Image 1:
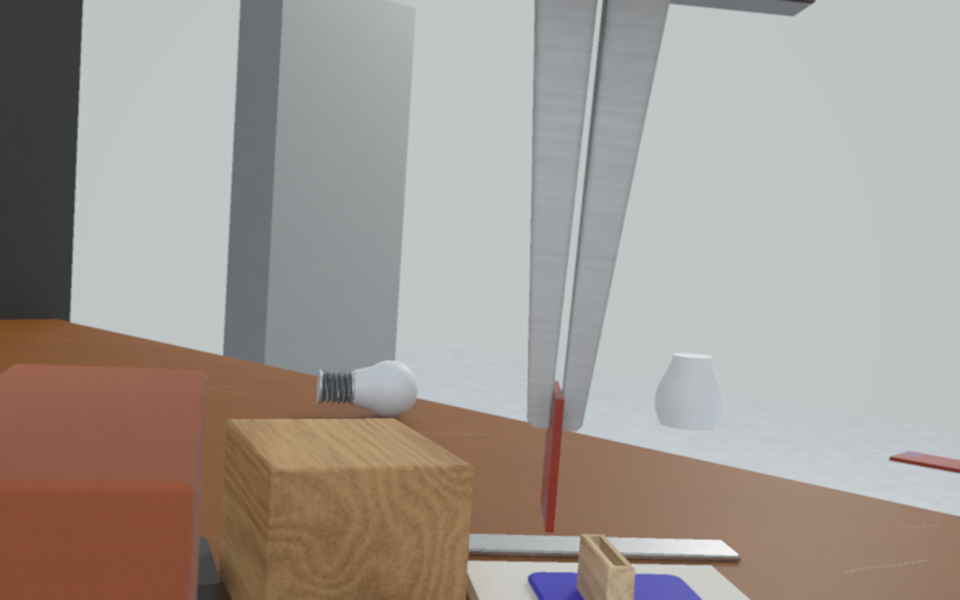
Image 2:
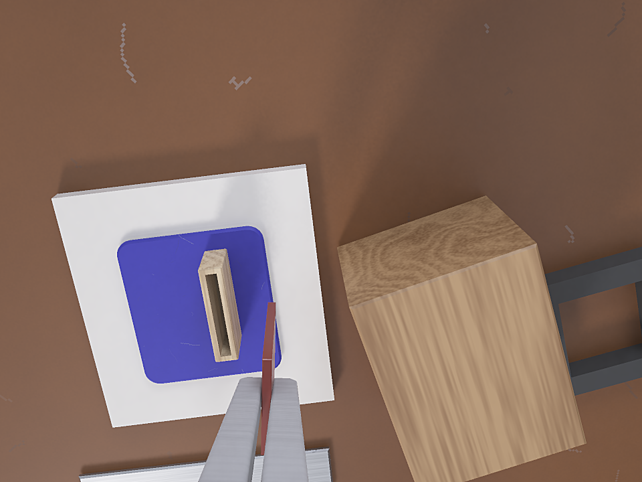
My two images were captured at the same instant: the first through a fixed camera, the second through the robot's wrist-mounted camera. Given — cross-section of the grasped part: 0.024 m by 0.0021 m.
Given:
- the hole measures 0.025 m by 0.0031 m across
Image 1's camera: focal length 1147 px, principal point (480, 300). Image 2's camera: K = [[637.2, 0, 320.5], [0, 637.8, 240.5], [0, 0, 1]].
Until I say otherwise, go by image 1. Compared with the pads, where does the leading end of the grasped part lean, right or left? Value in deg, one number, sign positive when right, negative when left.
2
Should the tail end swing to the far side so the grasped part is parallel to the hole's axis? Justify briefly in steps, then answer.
If it were straight, the grasped part would be seen about 76° from end-on
It's seen about 73° from end-on
Its tail end leans 76 - 73 = 3° to the near side, so its leading end points to the far side
Answer: Yes
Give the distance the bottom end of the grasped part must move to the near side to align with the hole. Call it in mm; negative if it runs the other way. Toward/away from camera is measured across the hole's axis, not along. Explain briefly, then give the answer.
Image 1: leading end at (546, 517), hole at (606, 550)
Image 2: leading end at (271, 343), hole at (218, 316)
Let g be the gap along the axis, d the offset away from image 1's camera, and s the offset to the right in image 1
s ≈ -14.9 mm
In image 1 it looks 6.3 mm out along the axis: 0.96 g + 0.27 d + 0.01 s = 6.3
In image 2 it looks 4.2 mm out along the axis: 0.46 g + 0.88 d + 0.11 s = 4.2
Solving: g = 5.7 mm, d = 3.7 mm
Answer: 3.7
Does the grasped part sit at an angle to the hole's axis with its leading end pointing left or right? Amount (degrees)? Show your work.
Leading end at (546, 517)
30 mm back along its center line: (556, 397)
If it were straight, that would be at (555, 396)
The difference has a component of 1.7 px right
At about 4.14 px/mm, that's 1.7 / 4.14 = 0.4 mm
Its tail end leans asin(0.4 / 30) = 1° that way, so its leading end points left
Answer: 1° left
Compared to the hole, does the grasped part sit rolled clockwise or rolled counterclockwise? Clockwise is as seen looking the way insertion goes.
Clockwise
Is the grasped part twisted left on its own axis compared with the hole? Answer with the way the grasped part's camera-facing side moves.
Yes
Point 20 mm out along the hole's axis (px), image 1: (612, 468)
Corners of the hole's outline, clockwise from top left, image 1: (588, 535), (600, 535), (626, 565), (613, 565)
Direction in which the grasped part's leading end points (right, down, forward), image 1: [-0.07, 0.99, 0.11]
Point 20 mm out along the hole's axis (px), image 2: (210, 353)
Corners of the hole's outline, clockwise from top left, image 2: (205, 274), (216, 273), (231, 355), (220, 356)
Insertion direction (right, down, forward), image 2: [-0.05, -0.34, 0.94]
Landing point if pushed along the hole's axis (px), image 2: (271, 333)
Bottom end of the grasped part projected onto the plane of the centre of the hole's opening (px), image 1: (545, 540)
